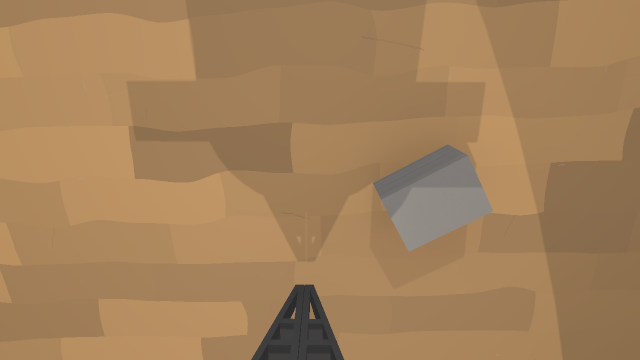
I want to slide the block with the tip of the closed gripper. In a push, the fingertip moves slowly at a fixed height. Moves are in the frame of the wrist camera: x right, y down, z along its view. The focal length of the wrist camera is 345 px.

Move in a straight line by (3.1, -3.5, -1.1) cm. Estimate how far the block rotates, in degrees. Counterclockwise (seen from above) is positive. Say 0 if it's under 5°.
-15

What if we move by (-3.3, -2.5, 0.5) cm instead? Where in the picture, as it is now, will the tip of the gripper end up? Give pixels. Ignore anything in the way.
(223, 225)
